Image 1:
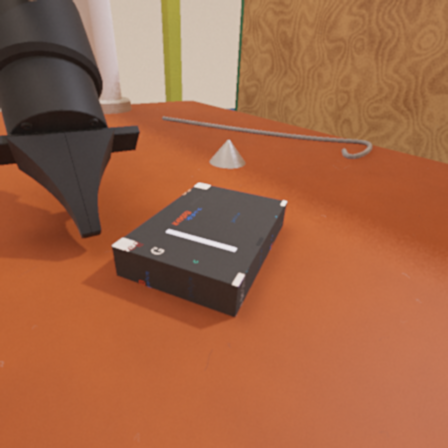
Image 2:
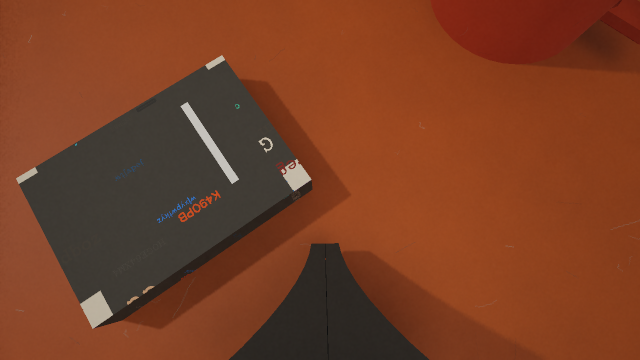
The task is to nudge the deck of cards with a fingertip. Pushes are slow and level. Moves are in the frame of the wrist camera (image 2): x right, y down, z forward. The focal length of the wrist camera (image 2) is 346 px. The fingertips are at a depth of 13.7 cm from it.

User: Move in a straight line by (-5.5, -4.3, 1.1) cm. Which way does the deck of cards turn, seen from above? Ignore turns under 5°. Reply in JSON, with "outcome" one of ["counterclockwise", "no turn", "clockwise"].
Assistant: {"outcome": "counterclockwise"}

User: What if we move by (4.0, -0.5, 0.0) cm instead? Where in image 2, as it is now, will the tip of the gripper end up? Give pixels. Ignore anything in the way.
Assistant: (425, 234)

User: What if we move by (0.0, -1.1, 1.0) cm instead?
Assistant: (324, 217)

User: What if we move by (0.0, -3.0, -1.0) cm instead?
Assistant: (325, 171)
